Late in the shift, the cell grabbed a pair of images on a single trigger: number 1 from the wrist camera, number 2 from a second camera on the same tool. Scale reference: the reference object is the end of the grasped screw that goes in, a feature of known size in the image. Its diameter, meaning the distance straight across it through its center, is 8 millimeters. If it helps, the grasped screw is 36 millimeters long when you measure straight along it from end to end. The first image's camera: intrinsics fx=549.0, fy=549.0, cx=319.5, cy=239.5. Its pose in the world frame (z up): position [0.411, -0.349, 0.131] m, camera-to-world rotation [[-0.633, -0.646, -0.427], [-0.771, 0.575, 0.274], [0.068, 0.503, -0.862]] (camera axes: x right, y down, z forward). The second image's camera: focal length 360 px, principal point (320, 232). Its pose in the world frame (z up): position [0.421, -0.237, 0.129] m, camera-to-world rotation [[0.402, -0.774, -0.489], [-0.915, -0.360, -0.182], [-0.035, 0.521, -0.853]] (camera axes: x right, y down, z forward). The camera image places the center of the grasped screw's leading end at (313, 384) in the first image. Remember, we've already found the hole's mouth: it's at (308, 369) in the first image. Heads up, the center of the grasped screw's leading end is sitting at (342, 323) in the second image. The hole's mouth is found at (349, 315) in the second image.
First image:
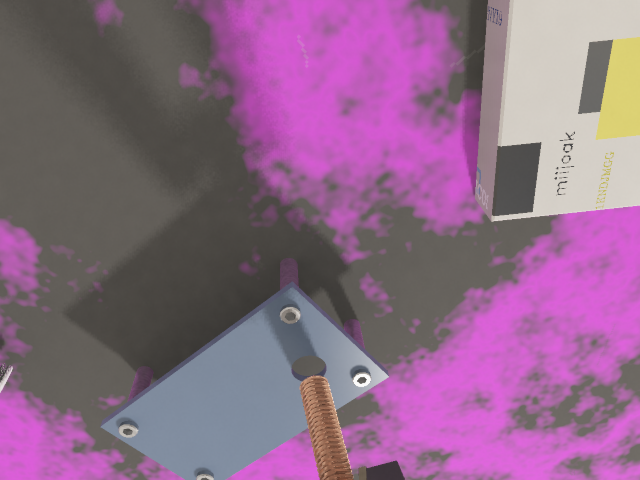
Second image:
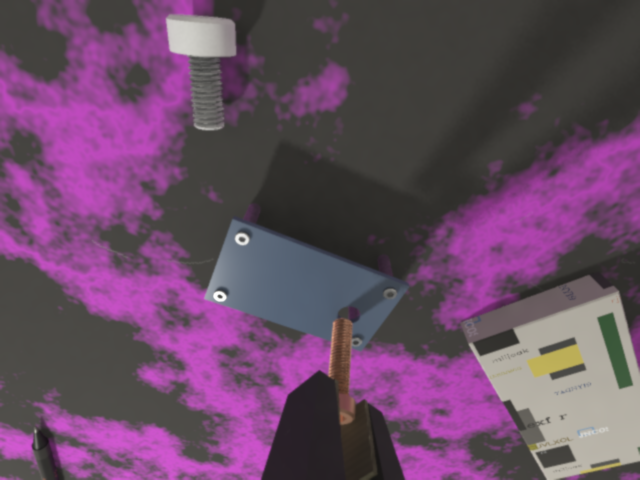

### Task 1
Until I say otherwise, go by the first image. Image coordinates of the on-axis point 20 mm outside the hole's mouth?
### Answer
(313, 429)

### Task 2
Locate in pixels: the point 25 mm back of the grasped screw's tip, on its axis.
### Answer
(334, 471)

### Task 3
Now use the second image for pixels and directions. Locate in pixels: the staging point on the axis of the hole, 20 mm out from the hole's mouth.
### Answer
(350, 355)

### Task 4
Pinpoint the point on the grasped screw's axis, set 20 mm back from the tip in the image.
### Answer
(339, 370)

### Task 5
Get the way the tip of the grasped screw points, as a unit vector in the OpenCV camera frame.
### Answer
[0.11, -0.67, 0.73]

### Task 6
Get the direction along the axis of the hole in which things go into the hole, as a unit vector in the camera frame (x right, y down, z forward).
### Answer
[0.04, -0.52, 0.85]

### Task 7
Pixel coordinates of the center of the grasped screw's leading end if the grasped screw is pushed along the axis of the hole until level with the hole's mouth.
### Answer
(342, 319)

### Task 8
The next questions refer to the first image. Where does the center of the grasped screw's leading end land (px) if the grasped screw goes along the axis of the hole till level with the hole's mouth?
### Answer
(313, 378)

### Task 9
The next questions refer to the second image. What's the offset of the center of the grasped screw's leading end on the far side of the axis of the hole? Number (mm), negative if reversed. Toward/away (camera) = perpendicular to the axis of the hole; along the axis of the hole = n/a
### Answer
2.3

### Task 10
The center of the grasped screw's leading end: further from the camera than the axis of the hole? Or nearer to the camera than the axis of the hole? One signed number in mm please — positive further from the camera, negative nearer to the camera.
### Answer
2.3

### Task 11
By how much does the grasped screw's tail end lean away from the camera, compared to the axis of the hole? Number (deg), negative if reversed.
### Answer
11

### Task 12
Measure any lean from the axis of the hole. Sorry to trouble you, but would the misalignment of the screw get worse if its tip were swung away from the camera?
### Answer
No

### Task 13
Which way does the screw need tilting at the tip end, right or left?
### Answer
Left

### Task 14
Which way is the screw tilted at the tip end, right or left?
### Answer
Right

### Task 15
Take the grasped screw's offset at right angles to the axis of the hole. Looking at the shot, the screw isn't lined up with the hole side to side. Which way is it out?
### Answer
Left

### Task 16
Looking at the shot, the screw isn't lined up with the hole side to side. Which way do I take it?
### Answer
Right
